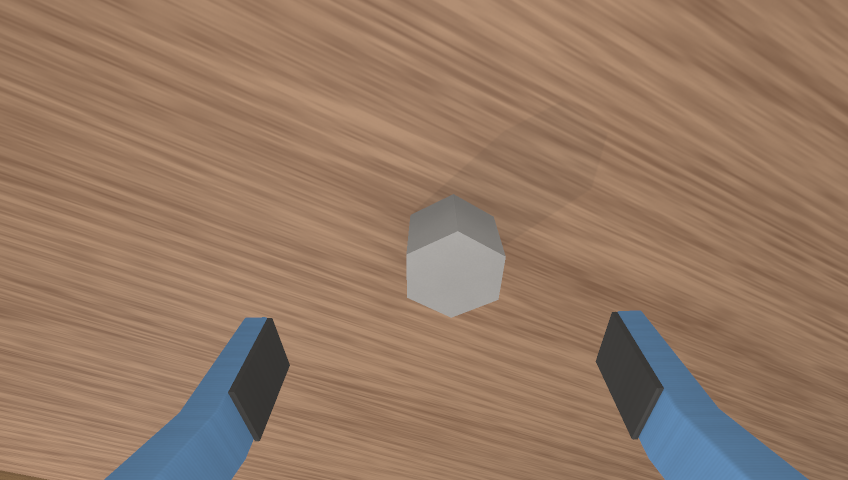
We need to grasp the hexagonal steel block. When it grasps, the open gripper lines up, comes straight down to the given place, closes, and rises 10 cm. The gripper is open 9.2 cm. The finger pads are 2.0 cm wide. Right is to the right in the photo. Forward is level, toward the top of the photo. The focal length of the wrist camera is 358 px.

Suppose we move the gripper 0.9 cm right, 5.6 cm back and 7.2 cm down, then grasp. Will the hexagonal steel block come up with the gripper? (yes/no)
no

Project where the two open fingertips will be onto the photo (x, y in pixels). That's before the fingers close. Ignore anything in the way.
(367, 309) and (537, 306)
